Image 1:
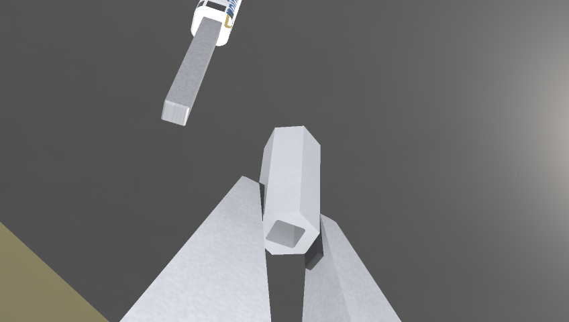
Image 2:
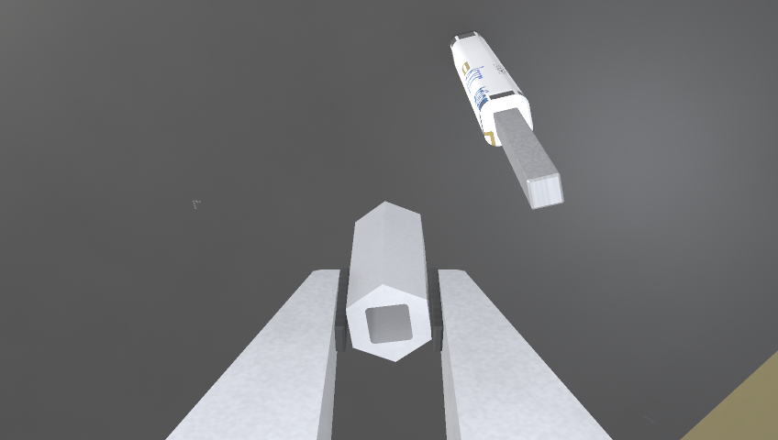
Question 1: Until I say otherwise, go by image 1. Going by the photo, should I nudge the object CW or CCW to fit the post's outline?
Nudge it 6° CCW.
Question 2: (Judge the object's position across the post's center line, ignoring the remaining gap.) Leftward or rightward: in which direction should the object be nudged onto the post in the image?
Leftward
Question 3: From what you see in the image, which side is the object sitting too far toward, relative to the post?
The right
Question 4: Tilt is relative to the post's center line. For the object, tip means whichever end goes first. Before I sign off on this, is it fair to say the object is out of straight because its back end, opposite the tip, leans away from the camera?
No
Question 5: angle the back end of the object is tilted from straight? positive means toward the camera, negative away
+2°
